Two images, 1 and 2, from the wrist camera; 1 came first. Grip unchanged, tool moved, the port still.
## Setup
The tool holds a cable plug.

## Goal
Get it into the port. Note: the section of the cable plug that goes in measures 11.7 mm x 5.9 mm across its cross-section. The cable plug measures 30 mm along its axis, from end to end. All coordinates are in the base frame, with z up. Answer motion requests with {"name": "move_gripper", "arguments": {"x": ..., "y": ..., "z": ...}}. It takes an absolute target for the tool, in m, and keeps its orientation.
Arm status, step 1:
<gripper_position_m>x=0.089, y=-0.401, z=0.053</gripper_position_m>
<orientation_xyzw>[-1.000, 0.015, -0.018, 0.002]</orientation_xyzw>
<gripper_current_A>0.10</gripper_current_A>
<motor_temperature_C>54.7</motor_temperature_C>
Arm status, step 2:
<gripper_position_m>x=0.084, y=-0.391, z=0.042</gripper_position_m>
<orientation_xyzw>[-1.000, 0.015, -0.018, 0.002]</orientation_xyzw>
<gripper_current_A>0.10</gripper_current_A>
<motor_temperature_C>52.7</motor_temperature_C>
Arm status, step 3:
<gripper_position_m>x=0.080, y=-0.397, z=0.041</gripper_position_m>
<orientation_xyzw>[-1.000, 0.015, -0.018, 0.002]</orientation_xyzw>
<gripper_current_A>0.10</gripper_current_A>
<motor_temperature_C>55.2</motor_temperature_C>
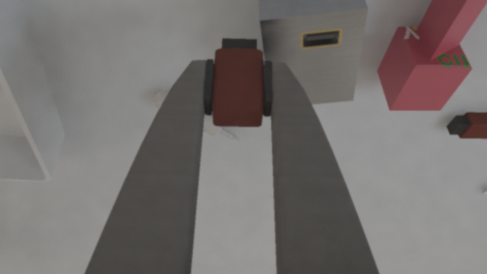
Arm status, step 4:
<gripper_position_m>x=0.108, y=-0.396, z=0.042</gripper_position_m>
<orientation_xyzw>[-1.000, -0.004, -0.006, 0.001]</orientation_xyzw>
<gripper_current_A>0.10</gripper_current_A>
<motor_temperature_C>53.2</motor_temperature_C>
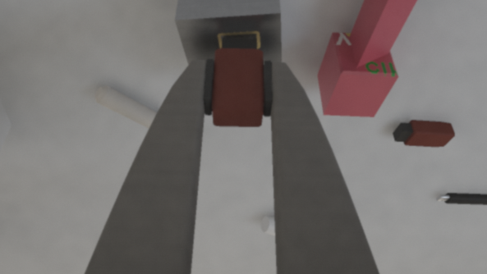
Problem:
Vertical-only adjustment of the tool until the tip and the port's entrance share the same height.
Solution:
{"name": "move_gripper", "arguments": {"x": 0.108, "y": -0.396, "z": 0.041}}
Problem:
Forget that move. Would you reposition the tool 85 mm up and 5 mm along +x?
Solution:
{"name": "move_gripper", "arguments": {"x": 0.113, "y": -0.396, "z": 0.127}}
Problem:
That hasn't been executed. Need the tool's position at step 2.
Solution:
x=0.084, y=-0.391, z=0.042
